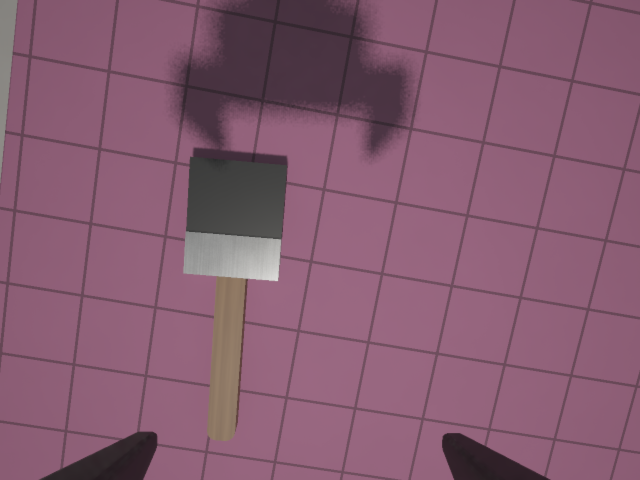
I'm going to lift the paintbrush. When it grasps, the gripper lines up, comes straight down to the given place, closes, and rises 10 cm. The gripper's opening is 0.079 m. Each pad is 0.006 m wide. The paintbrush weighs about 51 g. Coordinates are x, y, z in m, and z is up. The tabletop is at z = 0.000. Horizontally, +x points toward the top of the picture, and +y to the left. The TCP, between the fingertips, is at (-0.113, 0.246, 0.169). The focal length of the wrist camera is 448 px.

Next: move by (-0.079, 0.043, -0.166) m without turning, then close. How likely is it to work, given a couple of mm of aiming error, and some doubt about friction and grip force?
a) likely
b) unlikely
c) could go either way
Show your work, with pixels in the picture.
Open fingertips: (179, 410) and (299, 411)
Their height above the table: 0.003 m
Way in: clear.
The fingers overlap it by 0.009 m from their tips.
Width at the pads: 0.017 m
Once gripped, the pads press on it head-on.
Weight: about 51 g
Center of mass: (233, 269), 0.096 m horizontally from the middle of where it's gripped
The pads can hold that.
Answer: a

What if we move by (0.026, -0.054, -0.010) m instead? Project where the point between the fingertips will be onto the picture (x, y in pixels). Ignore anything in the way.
(482, 337)

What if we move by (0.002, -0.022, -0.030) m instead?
(367, 384)

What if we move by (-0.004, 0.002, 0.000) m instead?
(295, 452)
